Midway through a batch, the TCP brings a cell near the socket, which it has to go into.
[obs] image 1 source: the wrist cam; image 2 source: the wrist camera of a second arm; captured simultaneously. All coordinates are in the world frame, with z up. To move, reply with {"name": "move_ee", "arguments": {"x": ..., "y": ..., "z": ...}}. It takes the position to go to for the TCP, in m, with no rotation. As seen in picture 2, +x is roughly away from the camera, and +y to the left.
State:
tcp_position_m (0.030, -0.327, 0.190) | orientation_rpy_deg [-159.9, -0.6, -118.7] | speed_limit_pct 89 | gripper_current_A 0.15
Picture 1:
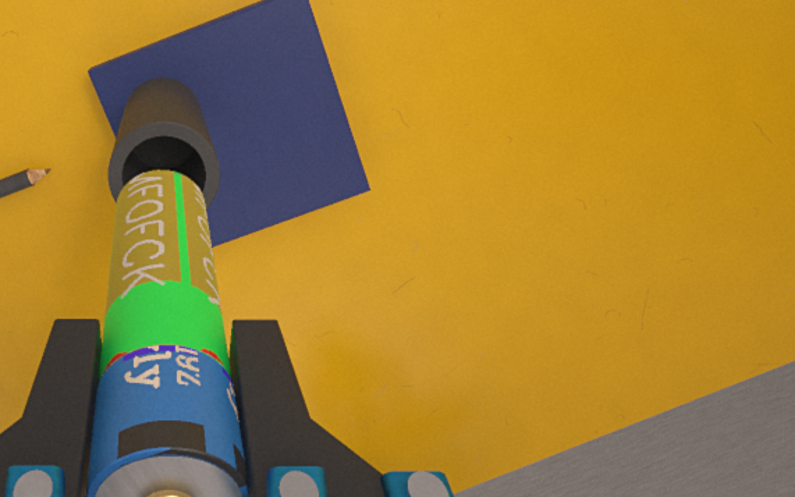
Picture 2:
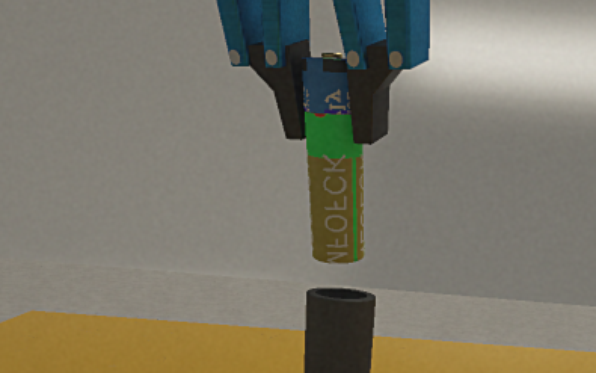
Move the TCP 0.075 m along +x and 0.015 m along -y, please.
{"name": "move_ee", "arguments": {"x": 0.105, "y": -0.342, "z": 0.190}}
